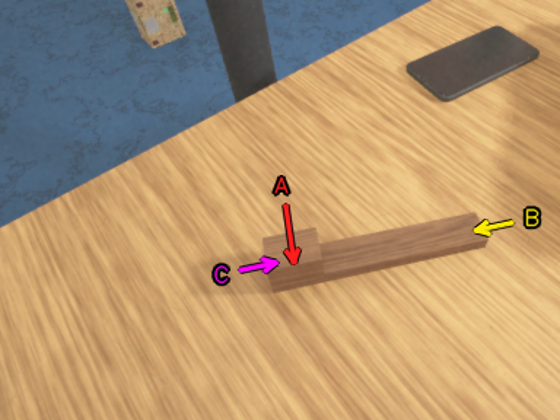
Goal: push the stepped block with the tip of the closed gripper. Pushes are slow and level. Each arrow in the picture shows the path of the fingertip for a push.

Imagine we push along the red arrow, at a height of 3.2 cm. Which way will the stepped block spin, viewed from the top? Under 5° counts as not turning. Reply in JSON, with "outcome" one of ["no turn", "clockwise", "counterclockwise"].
{"outcome": "counterclockwise"}

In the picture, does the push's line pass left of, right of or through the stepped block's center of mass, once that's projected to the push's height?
Left of it

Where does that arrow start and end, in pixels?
From (285, 205) to (293, 262)
